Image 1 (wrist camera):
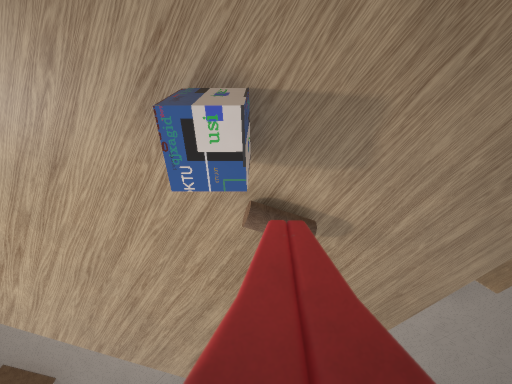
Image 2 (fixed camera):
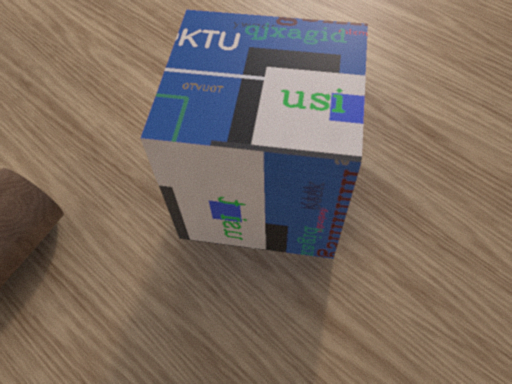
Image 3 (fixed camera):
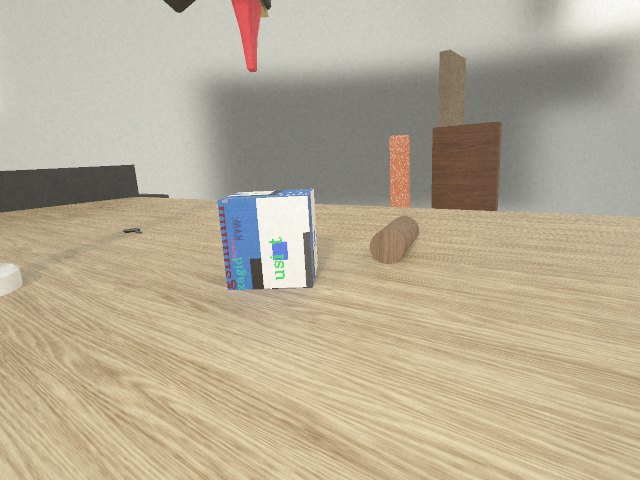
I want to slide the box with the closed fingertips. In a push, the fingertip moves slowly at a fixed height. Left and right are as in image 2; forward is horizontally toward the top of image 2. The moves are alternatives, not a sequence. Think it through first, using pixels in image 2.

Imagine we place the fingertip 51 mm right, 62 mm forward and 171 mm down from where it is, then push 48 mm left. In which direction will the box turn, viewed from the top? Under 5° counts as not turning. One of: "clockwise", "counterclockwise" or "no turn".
Center of mass: (264, 141)
Path: (395, 149) to (293, 150)
Looking along the push, its line passes 1 mm right of the center of mass.
That leaves almost no lever to turn it.
Answer: no turn

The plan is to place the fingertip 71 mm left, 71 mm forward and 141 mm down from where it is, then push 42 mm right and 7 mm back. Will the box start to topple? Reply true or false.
Center of mass: (264, 141)
Path: (125, 97) to (221, 106)
The push is 62 mm up, and the edge of the base is 39 mm past the center of mass.
Tipping takes table friction over about 0.6, and most tables have less.
Answer: false
